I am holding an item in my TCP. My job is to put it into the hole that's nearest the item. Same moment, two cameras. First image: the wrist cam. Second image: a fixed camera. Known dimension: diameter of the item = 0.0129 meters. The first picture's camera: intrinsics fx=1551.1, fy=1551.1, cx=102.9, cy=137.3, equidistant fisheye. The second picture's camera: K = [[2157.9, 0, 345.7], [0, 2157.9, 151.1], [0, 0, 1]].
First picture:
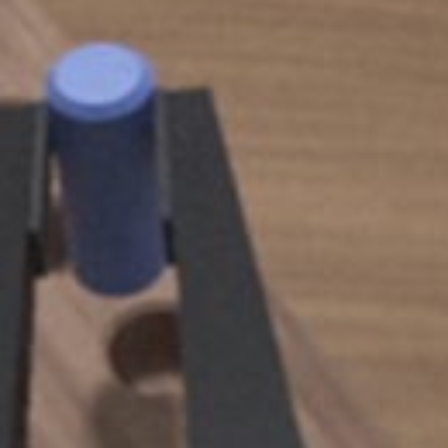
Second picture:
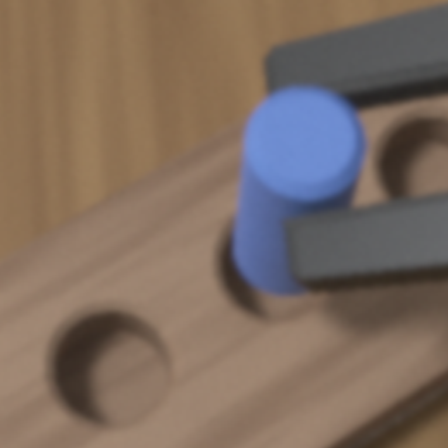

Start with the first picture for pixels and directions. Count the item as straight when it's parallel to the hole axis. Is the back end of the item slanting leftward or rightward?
It slants rightward.
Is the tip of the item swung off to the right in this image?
No.
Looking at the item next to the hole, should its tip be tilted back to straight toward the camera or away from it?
Its tip should be tilted back away from the camera.
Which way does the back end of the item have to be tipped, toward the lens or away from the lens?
Toward the lens
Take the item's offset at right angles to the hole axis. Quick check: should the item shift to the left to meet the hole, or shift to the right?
It should shift to the right.
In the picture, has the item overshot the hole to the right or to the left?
It has overshot to the left.
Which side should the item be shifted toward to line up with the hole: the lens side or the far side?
the lens side
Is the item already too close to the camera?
No
